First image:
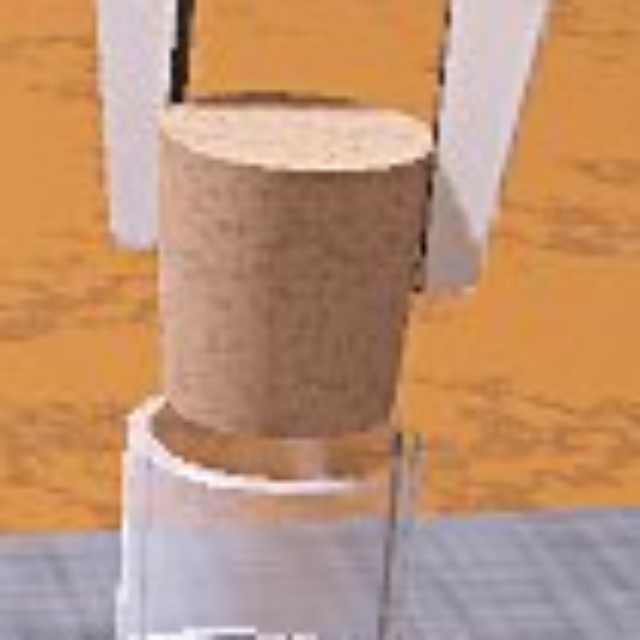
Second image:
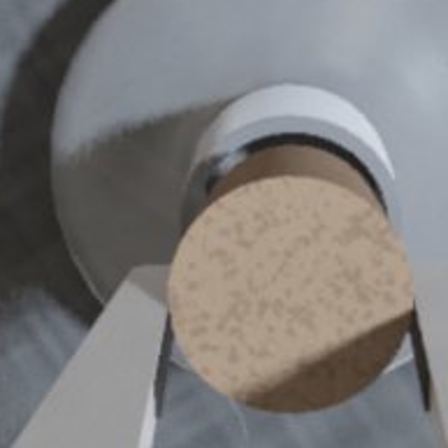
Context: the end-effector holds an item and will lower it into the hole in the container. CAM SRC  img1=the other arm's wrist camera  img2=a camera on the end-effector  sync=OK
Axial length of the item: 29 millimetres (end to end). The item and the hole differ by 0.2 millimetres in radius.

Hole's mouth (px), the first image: (275, 431)
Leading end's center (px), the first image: (278, 395)
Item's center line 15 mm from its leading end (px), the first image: (287, 262)
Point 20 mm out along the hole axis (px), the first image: (287, 253)
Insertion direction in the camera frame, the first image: [-0.06, 0.93, 0.37]
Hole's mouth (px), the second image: (291, 228)
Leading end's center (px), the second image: (291, 235)
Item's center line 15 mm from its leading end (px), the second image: (291, 264)
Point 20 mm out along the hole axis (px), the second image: (292, 266)
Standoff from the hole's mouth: 0.0041 m
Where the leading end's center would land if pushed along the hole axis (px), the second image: (291, 228)
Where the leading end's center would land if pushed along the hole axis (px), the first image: (275, 431)
